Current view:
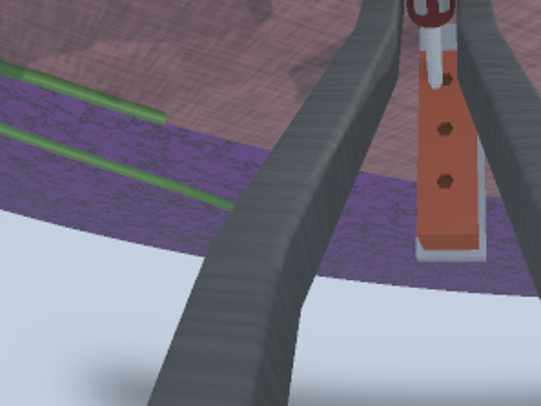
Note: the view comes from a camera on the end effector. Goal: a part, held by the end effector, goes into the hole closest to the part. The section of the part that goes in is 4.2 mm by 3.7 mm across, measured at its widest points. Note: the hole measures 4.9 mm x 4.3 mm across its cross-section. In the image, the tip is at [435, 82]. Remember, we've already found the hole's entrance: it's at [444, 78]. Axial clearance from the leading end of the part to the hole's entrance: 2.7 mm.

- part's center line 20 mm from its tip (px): [433, 53]
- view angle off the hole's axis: 24°
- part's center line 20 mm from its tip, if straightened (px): [430, 53]
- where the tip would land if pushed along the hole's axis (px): [436, 86]
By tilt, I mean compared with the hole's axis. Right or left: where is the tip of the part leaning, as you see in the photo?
left
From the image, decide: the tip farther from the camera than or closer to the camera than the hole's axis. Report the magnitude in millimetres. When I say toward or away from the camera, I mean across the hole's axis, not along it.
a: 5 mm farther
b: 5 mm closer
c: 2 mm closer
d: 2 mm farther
c
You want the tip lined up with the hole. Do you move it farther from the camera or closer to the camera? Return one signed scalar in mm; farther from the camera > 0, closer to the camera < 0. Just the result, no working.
2
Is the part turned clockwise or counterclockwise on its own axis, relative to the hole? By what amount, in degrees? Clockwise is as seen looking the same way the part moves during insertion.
Can't tell exactly from this view: somewhere between 16° clockwise and 18° counterclockwise. I'd look again from closer, or from another side.
